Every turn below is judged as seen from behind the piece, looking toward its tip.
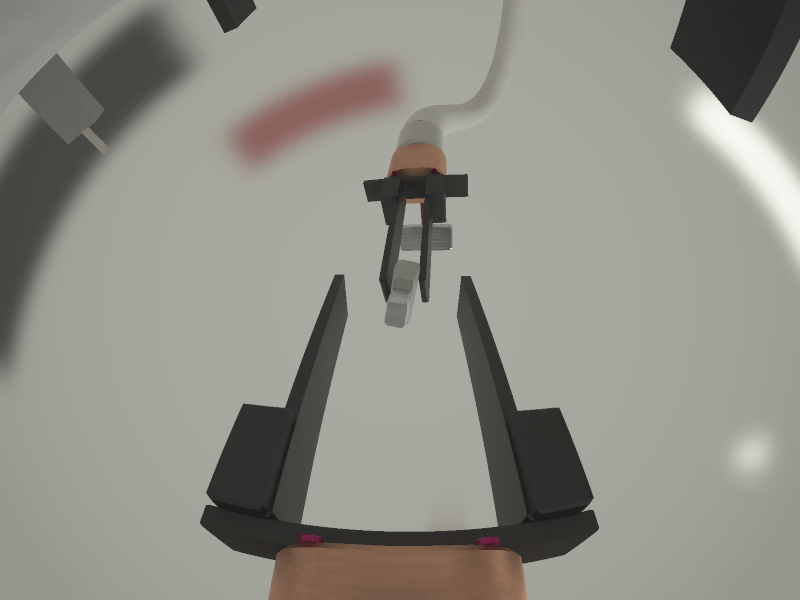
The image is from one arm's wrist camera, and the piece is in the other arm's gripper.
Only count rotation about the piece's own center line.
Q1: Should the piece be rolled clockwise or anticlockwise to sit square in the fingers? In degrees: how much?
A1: Clockwise, 13 degrees

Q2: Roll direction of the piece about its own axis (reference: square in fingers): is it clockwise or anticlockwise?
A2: Anticlockwise
